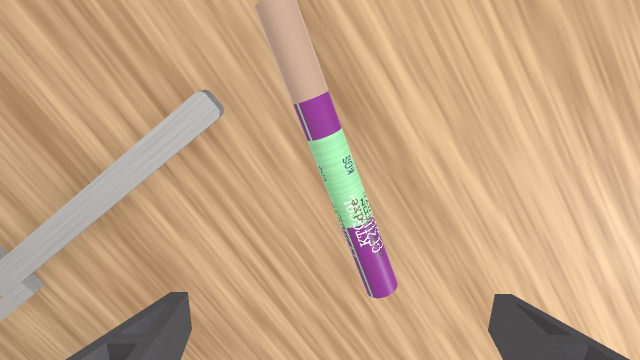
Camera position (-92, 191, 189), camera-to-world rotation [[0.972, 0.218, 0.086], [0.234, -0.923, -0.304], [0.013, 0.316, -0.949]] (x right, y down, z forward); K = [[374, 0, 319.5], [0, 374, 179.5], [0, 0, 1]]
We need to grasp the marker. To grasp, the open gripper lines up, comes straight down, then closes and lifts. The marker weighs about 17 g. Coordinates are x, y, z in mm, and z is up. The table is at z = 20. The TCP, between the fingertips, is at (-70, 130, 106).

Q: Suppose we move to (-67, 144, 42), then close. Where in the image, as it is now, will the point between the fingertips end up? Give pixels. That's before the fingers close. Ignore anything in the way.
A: (347, 187)

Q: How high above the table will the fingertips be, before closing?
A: 22 mm

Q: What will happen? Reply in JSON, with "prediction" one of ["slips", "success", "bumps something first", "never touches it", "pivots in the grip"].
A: {"prediction": "never touches it"}
